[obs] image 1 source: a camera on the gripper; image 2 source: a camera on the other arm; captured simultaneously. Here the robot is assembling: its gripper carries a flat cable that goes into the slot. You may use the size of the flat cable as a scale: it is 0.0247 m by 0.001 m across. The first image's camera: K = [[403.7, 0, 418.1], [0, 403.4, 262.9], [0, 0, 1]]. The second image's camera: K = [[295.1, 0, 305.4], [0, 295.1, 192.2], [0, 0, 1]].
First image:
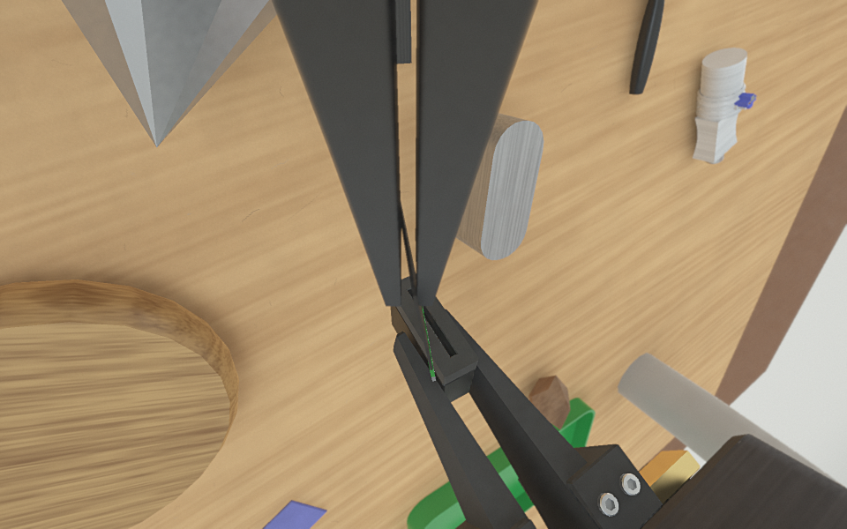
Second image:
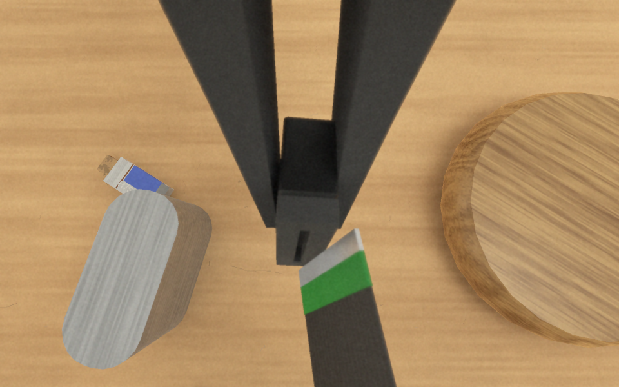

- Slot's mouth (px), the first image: (430, 319)
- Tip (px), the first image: (426, 337)
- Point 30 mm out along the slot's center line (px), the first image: (435, 253)
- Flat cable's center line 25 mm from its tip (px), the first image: (418, 298)
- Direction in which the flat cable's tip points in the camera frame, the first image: [0.09, 0.51, 0.85]
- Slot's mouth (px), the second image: (300, 249)
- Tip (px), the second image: (324, 252)
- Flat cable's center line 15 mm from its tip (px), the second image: (337, 331)
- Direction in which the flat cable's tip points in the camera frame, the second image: [-0.14, -0.86, 0.49]
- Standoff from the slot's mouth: 1.9 mm
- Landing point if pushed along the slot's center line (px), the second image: (324, 243)
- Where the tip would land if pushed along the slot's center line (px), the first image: (426, 340)
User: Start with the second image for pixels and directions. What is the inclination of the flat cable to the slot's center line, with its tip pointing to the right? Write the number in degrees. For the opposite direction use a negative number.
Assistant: -9.7
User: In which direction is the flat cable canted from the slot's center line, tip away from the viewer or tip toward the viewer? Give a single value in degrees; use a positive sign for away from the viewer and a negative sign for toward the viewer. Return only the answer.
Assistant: 3.3
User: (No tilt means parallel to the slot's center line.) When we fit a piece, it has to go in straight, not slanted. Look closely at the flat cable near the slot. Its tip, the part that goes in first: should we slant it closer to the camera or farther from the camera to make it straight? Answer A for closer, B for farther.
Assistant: A
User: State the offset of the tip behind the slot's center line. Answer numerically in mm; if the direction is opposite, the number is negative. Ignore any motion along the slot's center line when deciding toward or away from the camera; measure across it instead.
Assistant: -5.0
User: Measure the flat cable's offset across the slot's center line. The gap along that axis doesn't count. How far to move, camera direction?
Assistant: 5.0 mm away from the camera.
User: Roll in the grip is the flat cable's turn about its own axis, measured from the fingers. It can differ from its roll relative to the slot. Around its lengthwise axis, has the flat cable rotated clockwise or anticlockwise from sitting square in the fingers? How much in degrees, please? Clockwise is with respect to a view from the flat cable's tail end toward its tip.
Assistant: Anticlockwise, 7.5 degrees
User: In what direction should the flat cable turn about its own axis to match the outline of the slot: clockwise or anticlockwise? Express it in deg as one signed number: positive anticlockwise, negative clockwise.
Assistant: 20.2
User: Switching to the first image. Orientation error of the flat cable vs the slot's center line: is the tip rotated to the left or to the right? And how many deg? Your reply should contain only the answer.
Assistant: Right, 5.5 degrees
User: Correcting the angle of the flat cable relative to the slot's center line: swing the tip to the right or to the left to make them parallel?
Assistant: Left
